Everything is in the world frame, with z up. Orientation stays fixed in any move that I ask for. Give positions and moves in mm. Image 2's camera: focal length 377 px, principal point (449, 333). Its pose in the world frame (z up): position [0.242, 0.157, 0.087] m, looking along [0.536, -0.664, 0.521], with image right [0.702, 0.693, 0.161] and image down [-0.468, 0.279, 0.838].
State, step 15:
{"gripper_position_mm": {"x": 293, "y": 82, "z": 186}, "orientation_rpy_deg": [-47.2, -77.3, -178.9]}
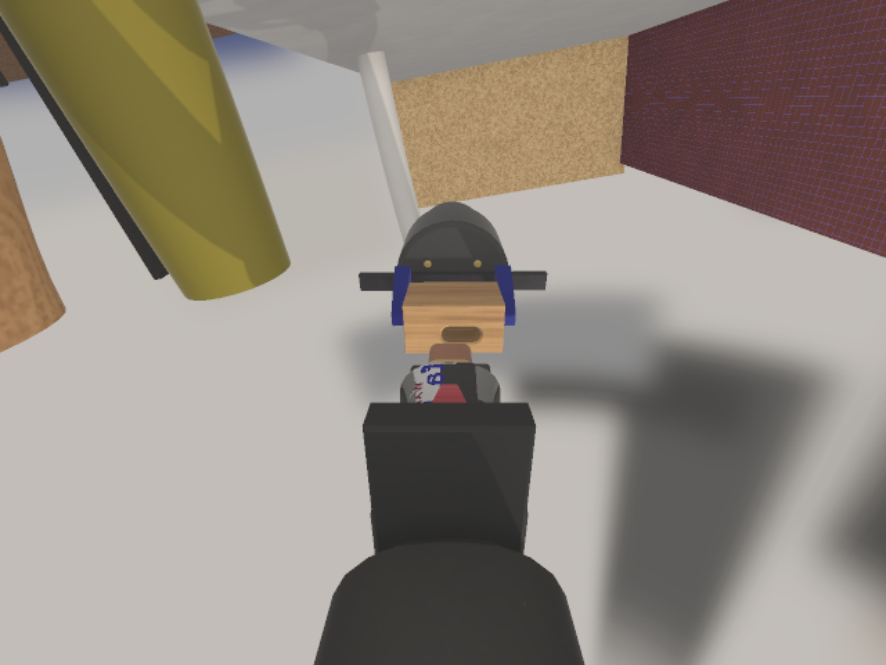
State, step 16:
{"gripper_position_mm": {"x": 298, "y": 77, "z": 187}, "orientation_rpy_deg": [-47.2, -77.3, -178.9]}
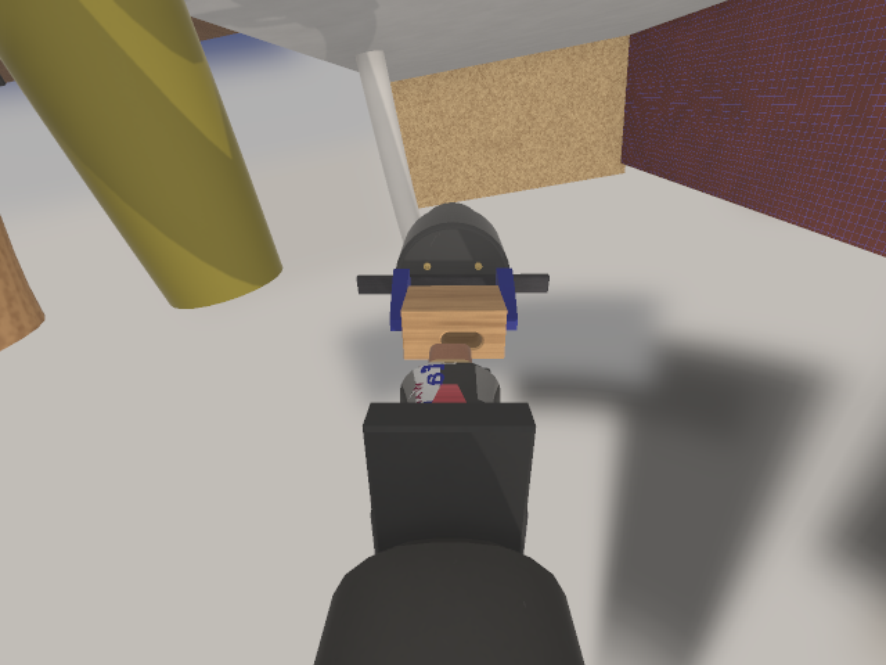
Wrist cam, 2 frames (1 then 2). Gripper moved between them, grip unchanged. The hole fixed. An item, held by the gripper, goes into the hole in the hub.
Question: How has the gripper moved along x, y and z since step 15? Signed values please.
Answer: {"x": 5, "y": -5, "z": 1}
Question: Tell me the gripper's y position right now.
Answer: 77 mm
